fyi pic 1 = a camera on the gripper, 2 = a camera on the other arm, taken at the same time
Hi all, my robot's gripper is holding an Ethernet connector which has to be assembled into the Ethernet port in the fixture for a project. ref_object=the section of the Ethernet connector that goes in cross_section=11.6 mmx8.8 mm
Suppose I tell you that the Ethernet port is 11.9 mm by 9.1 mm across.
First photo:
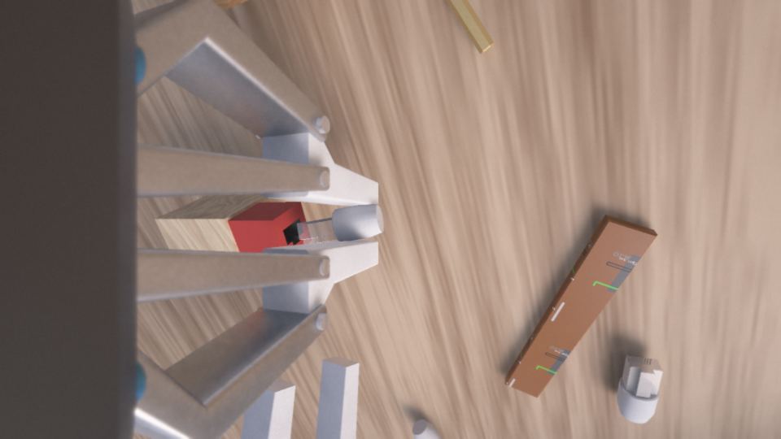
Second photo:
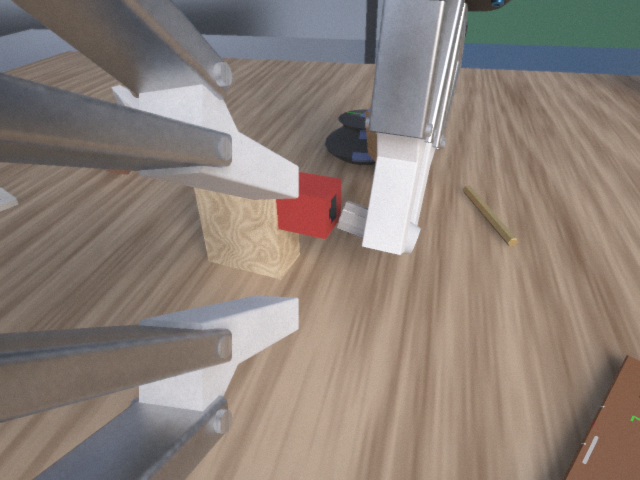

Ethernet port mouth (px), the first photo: [293, 231]
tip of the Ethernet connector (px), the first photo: [304, 231]
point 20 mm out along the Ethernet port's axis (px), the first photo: [335, 232]
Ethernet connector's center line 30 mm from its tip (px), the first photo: [373, 219]
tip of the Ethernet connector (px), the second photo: [342, 213]
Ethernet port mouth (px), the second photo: [333, 208]
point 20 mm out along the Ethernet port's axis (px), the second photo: [379, 217]
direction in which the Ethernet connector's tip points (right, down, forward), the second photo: [-0.93, -0.36, 0.11]
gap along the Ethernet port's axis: 4.1 mm
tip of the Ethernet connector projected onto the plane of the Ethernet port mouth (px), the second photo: [333, 212]
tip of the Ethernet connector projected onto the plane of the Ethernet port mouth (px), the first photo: [295, 231]
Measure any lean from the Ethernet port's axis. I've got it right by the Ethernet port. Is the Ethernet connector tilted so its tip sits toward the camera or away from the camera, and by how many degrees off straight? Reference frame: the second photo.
Tip toward the camera, 11°
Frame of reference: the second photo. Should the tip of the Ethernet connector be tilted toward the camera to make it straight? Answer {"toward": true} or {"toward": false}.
{"toward": false}
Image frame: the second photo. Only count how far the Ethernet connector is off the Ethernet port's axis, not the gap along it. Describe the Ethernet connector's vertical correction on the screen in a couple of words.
Move it up
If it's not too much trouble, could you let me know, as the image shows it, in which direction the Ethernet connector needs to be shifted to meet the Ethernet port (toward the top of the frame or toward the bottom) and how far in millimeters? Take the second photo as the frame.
Toward the top of the frame, 1.4 mm
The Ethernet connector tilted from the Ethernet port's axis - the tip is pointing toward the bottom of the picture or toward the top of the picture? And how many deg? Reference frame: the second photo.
up, 9°
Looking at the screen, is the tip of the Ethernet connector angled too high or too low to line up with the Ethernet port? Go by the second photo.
Too high
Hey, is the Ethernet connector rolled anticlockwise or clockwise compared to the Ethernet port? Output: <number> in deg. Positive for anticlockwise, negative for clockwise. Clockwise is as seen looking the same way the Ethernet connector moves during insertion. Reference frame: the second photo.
-26
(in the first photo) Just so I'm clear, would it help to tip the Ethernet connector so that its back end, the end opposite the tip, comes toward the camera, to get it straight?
Yes
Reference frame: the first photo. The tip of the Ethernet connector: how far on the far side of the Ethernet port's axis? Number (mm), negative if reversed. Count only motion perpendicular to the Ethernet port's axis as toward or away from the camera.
+1.4
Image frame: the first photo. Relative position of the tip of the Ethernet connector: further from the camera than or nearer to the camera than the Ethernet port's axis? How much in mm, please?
further, 1.4 mm
